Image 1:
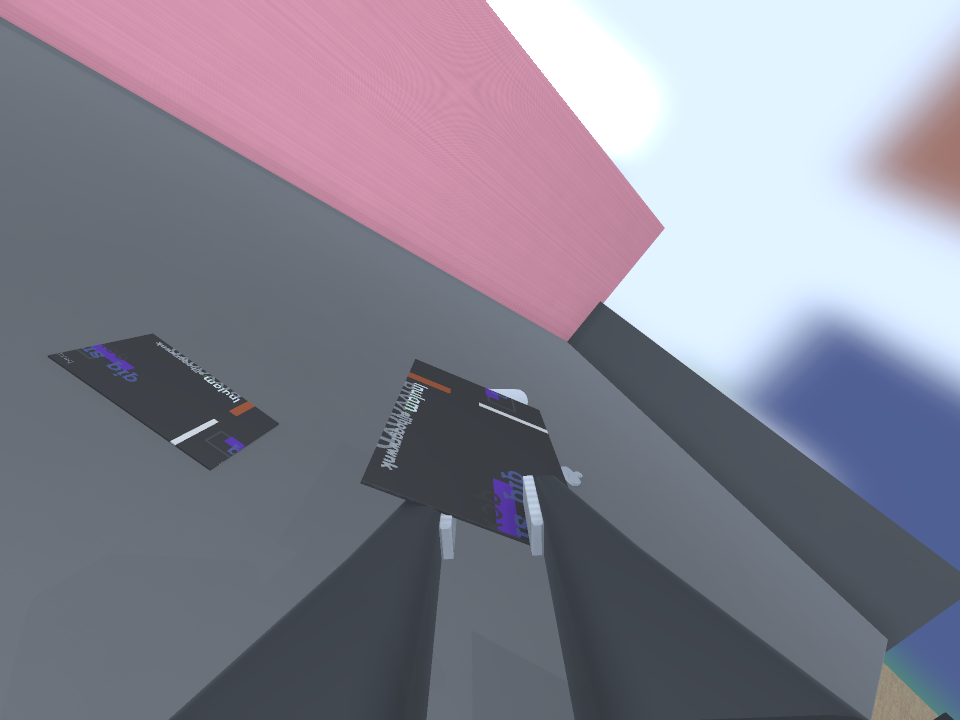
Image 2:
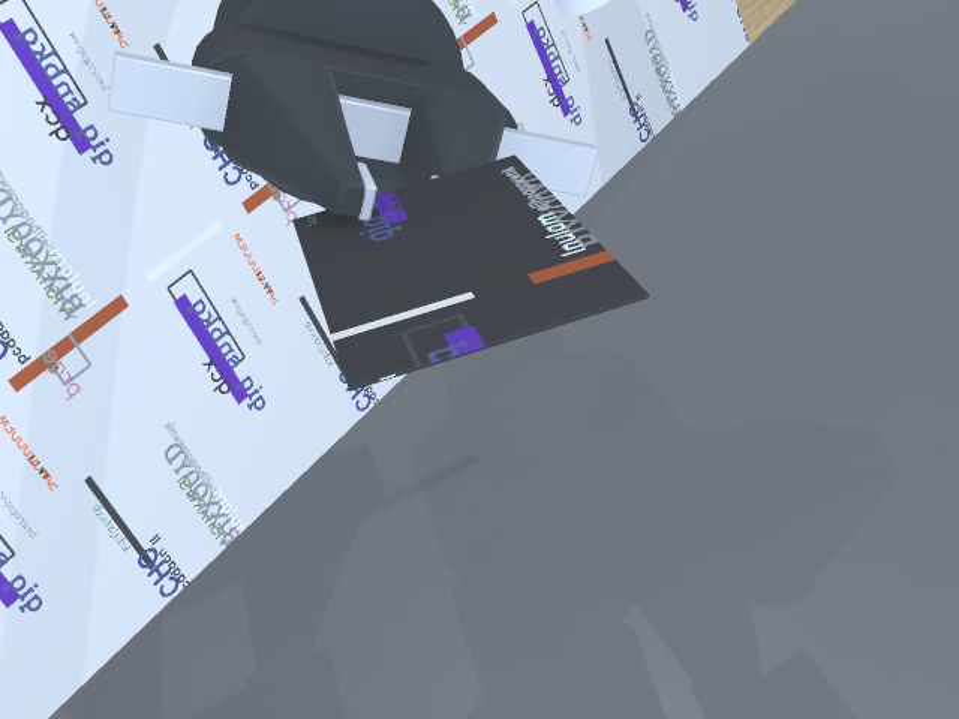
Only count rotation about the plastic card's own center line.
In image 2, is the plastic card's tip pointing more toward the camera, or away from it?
toward
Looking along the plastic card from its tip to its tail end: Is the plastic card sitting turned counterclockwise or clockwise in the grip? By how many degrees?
counterclockwise, 27 deg
